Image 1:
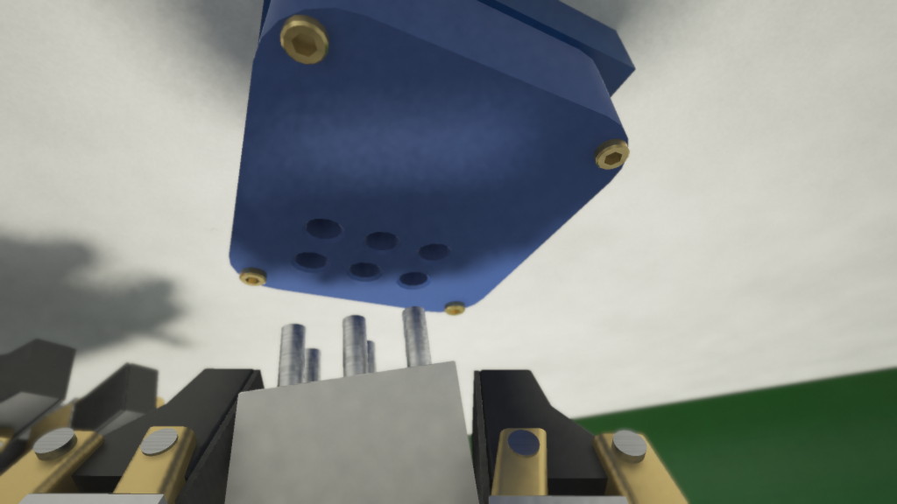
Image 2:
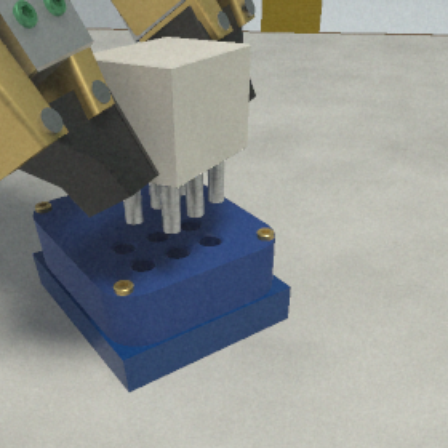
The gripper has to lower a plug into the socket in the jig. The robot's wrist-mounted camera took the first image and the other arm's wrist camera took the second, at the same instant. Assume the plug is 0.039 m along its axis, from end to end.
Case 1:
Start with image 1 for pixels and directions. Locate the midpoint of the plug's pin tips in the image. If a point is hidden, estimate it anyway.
(359, 332)

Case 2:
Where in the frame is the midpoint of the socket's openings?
(372, 258)

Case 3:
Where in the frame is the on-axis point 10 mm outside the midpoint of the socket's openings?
(371, 299)

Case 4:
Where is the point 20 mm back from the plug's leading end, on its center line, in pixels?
(363, 430)

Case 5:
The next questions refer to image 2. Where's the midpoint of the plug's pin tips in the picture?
(177, 210)

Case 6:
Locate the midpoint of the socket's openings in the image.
(167, 243)

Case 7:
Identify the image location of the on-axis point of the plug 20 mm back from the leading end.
(173, 134)

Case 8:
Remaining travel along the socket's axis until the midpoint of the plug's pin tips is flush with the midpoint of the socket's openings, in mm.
14.1 mm

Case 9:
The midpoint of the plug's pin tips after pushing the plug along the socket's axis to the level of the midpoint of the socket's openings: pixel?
(180, 254)

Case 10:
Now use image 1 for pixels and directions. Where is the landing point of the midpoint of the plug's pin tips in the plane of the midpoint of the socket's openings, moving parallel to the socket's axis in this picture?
(362, 276)

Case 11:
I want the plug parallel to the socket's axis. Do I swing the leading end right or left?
Right

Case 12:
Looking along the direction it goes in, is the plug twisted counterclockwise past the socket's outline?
Yes.

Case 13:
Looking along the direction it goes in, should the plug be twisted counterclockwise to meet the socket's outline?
No.

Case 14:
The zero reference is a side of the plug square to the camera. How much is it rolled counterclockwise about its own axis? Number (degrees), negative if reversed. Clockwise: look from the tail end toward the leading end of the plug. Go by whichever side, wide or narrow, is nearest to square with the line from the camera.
10

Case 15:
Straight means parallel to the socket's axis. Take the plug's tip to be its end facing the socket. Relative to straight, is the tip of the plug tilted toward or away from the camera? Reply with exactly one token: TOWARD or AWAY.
AWAY

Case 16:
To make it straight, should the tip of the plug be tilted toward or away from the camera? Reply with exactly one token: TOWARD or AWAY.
TOWARD

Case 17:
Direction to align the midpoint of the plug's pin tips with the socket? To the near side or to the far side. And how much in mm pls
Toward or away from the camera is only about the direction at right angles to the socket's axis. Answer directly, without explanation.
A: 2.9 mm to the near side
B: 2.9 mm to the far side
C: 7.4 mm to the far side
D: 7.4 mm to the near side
D

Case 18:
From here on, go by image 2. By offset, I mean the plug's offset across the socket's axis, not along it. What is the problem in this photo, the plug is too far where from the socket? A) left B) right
B
